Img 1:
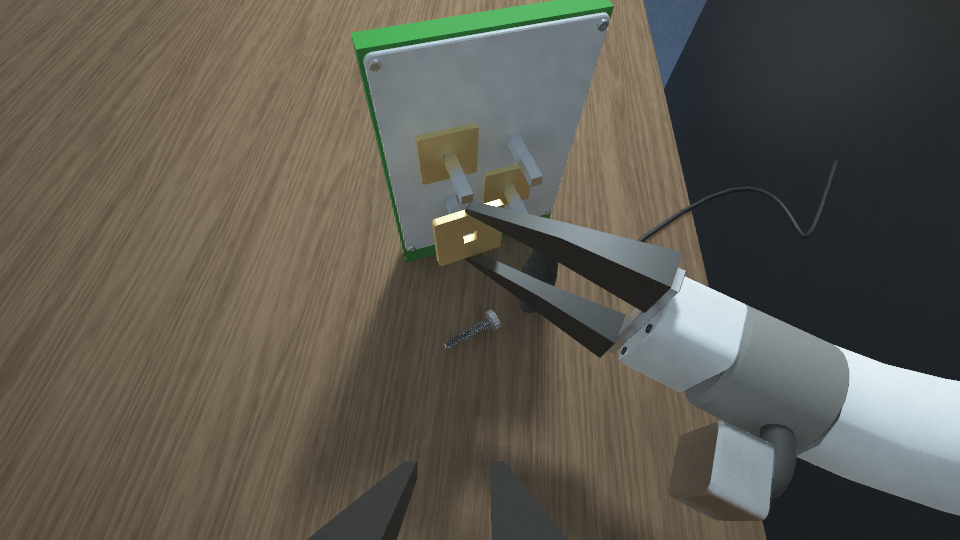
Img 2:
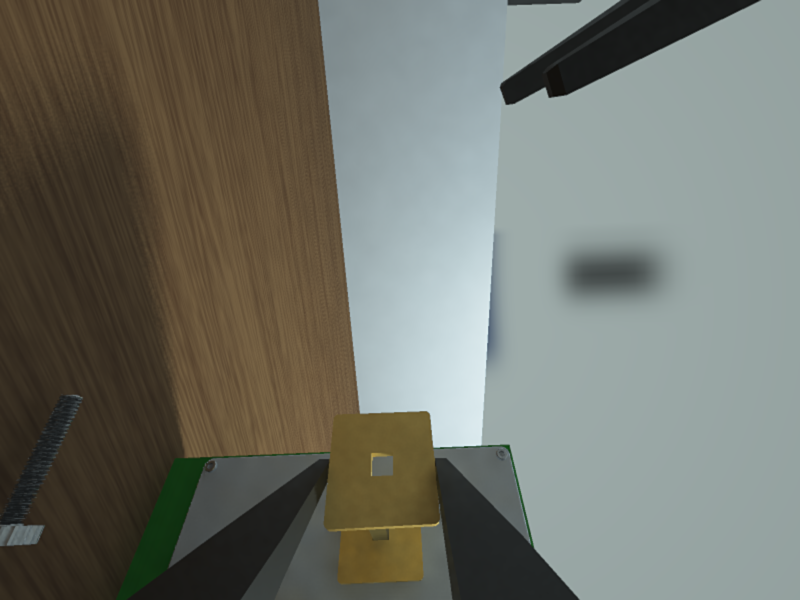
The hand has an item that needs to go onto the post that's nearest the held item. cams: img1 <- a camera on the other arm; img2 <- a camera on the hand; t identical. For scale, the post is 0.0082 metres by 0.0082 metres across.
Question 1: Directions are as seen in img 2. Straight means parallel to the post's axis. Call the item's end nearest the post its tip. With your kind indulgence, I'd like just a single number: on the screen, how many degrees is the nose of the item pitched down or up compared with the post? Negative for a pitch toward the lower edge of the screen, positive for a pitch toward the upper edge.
+2.6°
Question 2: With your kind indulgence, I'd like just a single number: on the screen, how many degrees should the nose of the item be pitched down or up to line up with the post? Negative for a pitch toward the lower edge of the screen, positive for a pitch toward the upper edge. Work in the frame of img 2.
-2.6°
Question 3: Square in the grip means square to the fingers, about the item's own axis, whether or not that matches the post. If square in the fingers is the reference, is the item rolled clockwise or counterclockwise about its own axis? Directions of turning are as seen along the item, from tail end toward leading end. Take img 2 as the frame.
Counterclockwise
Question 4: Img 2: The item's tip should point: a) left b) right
b
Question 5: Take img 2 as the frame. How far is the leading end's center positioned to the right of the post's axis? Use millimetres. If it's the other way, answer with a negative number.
+5.2
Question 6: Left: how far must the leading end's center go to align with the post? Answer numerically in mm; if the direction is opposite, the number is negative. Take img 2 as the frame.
+5.2
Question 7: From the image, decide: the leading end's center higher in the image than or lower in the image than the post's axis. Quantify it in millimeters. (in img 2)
9.7 mm higher
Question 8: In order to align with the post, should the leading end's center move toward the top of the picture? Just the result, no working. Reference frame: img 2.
No
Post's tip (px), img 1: (467, 199)
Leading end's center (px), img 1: (467, 231)
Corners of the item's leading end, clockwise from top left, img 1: (431, 219), (501, 197), (497, 240), (437, 260)
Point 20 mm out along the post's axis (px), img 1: (477, 222)
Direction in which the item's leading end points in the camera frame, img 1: [-0.38, -0.79, 0.48]
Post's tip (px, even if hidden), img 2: (374, 511)
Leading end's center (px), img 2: (382, 467)
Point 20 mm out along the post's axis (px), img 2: (370, 499)
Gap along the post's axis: 28.2 mm
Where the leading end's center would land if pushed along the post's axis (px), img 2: (386, 487)
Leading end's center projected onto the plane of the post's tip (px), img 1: (453, 197)
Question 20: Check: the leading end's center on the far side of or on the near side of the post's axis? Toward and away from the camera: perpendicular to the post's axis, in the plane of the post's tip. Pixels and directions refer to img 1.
Near side
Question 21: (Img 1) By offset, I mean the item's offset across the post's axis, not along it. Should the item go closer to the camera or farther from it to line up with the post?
Farther
